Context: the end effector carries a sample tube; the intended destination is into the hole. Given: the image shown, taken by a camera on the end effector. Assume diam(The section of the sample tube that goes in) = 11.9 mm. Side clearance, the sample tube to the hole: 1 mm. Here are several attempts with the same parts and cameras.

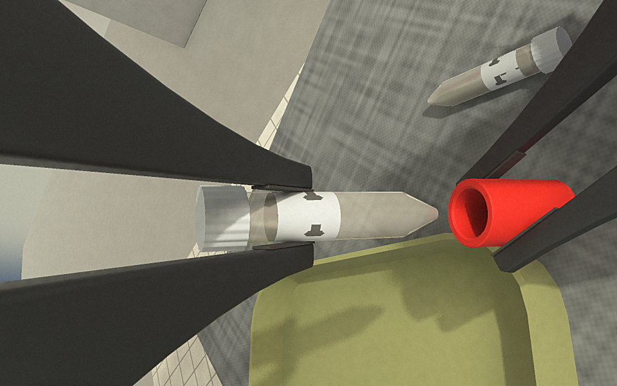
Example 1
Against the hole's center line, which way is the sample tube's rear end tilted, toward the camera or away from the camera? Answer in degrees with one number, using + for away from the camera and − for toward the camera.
0
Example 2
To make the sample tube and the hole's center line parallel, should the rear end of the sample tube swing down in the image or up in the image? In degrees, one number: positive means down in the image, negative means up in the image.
0
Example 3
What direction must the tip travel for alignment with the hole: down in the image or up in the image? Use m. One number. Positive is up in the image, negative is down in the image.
0.0000
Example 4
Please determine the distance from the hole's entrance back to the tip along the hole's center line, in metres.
0.0111 m

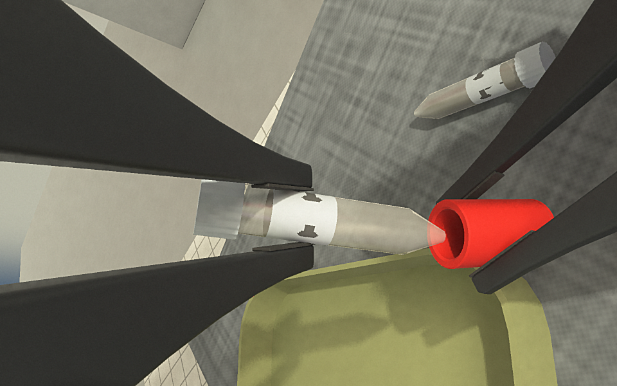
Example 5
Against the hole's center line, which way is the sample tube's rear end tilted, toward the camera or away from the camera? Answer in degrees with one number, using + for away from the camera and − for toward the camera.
7
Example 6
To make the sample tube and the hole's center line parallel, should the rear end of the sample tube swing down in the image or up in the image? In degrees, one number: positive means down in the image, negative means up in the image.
9
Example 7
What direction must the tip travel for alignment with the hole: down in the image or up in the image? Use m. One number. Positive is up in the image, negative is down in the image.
0.0006
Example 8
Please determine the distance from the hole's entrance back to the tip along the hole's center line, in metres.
0.0062 m

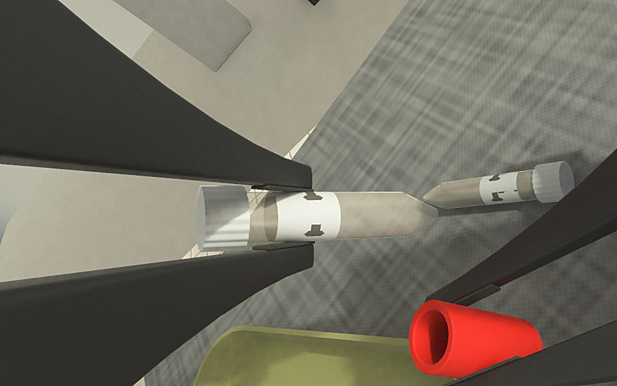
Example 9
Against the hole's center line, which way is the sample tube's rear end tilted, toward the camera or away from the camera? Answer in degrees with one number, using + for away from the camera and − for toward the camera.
0
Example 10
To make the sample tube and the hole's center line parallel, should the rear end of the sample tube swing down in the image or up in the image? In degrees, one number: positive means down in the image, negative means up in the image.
-15
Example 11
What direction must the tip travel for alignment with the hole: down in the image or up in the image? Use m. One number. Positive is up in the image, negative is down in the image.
-0.0318
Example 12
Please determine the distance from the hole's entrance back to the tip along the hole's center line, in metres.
0.0053 m

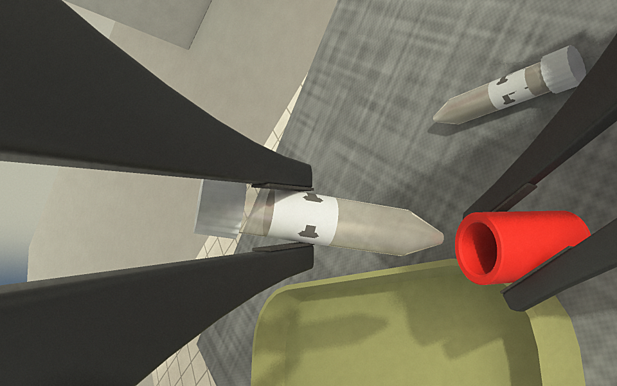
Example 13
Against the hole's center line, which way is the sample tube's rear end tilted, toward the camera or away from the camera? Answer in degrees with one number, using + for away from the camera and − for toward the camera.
5
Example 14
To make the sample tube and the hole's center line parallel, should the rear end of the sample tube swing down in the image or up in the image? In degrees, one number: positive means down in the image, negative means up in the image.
10
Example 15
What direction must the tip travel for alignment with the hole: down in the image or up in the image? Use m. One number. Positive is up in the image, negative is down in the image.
-0.0030
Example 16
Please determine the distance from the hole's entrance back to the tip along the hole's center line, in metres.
0.0099 m

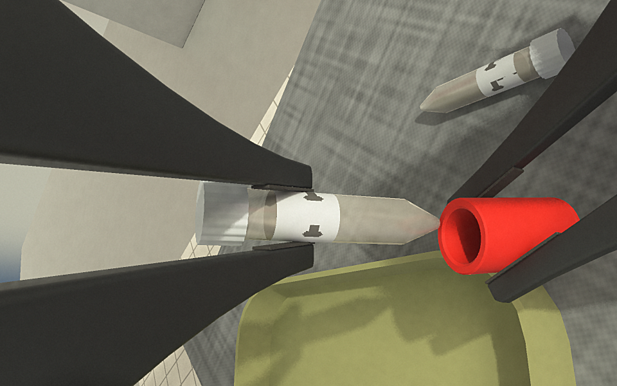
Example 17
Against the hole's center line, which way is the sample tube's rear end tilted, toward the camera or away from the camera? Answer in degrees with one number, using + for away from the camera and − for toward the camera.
1
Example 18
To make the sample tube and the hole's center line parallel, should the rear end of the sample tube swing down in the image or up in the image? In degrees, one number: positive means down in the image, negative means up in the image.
4
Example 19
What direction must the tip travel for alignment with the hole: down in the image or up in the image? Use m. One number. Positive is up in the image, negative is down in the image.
-0.0035
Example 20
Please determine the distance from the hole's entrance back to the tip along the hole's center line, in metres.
0.0003 m

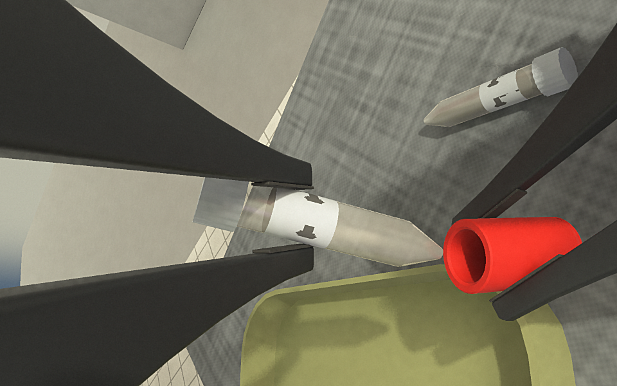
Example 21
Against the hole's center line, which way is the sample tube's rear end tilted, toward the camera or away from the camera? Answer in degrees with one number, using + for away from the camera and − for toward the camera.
5
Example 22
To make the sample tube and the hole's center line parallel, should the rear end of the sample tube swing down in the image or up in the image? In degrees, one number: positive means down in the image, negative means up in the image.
16
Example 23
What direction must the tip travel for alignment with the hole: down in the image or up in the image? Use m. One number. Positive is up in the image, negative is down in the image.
-0.0011
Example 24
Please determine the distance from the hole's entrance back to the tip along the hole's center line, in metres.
0.0057 m

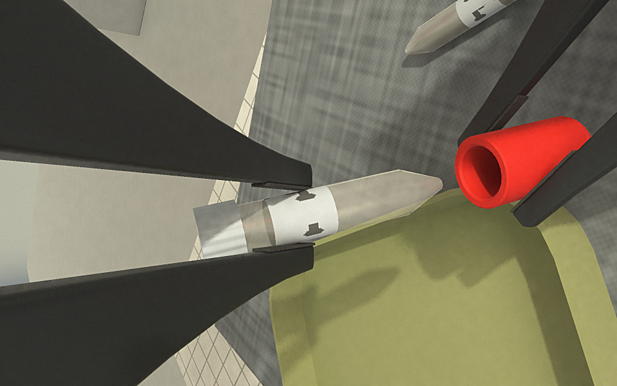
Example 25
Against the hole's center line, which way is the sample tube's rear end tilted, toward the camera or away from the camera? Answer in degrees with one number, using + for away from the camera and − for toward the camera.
7
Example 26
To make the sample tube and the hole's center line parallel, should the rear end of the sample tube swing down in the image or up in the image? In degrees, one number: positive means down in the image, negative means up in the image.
2
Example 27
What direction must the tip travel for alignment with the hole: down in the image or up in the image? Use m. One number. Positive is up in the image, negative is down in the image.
0.0000
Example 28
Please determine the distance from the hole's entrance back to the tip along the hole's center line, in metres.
0.0084 m

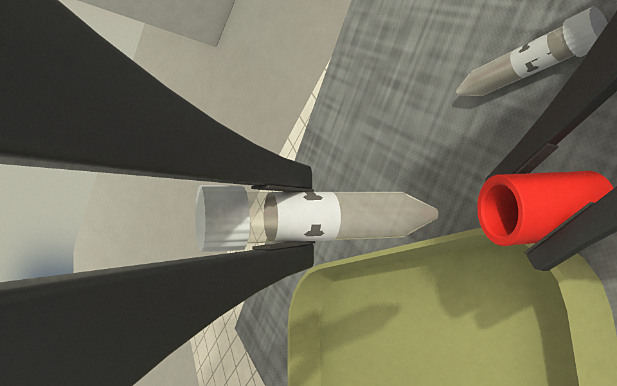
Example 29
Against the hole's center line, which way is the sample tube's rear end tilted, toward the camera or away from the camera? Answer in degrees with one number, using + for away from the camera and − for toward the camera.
-5
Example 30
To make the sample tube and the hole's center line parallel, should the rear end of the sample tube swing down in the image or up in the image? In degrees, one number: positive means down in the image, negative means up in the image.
2
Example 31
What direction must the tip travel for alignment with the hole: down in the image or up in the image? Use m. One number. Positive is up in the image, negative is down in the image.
-0.0002
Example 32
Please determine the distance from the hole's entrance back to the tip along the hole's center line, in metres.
0.0159 m
